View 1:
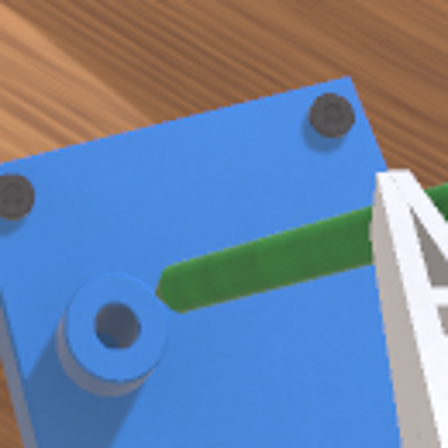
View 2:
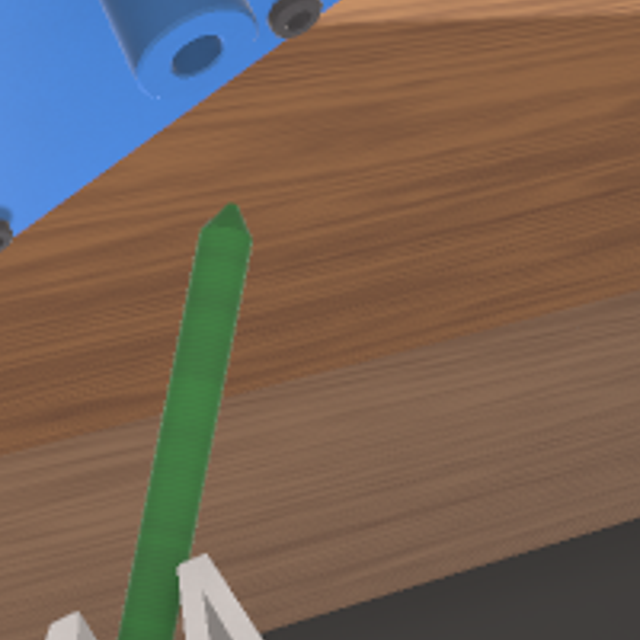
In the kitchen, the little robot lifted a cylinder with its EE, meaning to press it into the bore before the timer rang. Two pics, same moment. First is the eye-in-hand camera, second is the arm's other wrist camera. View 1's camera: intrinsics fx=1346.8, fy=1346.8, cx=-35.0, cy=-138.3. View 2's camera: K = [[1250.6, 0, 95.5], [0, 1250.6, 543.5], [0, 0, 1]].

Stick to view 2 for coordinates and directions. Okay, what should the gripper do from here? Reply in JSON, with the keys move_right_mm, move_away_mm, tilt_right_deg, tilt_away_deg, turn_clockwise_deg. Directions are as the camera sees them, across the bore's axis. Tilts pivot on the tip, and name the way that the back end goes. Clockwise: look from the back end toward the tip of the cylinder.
{"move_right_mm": 3.3, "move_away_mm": -0.9, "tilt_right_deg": 34, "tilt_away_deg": -1, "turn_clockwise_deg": 0}
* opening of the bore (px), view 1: (116, 326)
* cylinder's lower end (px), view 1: (158, 294)
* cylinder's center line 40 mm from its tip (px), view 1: (431, 218)
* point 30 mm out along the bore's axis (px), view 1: (145, 278)
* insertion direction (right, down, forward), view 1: [-0.01, 0.48, 0.88]
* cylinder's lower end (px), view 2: (232, 205)
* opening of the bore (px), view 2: (198, 56)
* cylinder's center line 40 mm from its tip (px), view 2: (156, 584)
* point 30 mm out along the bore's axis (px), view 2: (312, 298)
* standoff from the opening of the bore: 17 mm
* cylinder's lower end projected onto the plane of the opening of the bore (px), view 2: (172, 76)
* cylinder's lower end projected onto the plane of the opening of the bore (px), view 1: (141, 319)
